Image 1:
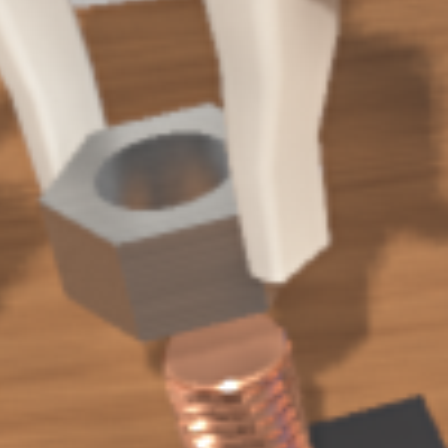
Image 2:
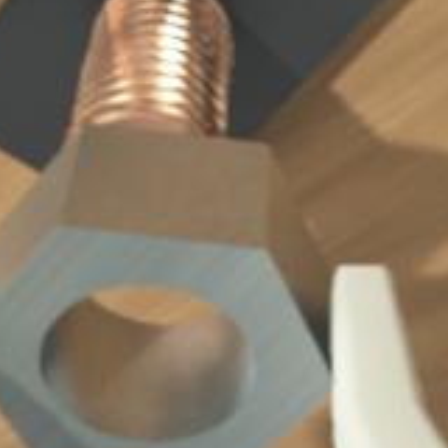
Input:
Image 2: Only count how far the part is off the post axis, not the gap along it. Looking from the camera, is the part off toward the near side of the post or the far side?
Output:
Near side
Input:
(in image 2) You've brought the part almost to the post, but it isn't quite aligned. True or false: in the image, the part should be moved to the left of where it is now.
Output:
True
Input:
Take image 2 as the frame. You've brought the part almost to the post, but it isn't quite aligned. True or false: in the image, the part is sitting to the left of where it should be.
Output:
False
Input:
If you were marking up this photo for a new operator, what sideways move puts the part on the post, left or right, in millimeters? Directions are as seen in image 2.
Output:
Left, 5 mm
